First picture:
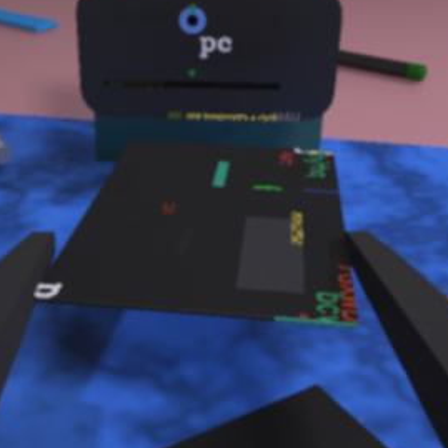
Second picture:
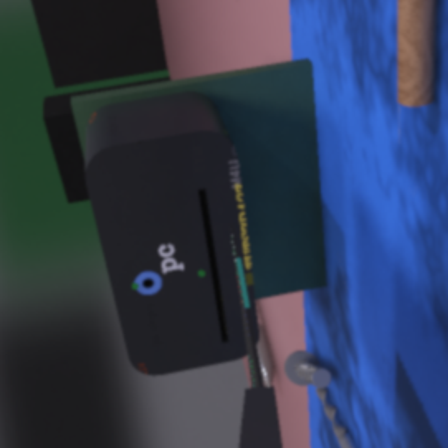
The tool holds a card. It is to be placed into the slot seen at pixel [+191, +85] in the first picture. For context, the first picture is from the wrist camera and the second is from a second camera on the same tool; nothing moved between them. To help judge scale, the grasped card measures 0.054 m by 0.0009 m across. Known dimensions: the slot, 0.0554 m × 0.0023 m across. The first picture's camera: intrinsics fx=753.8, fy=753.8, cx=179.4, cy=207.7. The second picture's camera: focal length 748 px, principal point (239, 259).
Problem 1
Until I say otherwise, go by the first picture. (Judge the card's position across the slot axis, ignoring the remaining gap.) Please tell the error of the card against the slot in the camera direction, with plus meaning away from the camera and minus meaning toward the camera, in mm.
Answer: +2.7 mm

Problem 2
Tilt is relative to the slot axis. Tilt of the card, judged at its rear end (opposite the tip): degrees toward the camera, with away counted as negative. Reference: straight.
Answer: 4°

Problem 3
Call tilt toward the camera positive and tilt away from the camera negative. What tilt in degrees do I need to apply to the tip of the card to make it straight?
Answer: +4°

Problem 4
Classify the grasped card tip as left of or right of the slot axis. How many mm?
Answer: right, 12.3 mm

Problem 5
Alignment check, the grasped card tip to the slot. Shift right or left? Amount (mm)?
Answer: left, 12.3 mm

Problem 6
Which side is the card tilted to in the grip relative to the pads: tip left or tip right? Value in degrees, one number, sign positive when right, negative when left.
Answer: 8

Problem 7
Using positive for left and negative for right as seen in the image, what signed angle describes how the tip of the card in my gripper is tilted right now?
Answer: -5°

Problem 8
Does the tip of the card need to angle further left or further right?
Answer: Further left
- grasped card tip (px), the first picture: (231, 146)
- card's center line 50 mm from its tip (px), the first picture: (212, 222)
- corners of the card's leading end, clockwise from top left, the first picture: (136, 139), (328, 150), (327, 153), (136, 143)
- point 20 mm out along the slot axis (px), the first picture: (189, 106)
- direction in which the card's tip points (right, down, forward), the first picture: [0.14, -0.39, 0.91]
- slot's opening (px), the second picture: (214, 270)
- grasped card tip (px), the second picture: (243, 313)
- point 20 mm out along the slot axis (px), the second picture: (224, 306)
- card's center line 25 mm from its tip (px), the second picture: (256, 385)
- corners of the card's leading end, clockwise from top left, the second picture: (230, 228), (234, 228), (254, 386), (251, 386)
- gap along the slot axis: 42.3 mm
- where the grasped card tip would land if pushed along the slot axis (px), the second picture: (219, 234)
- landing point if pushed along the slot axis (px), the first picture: (230, 95)

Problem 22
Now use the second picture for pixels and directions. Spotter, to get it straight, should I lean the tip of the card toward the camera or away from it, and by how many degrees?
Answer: Away from the camera, 4°

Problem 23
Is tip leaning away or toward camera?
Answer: toward
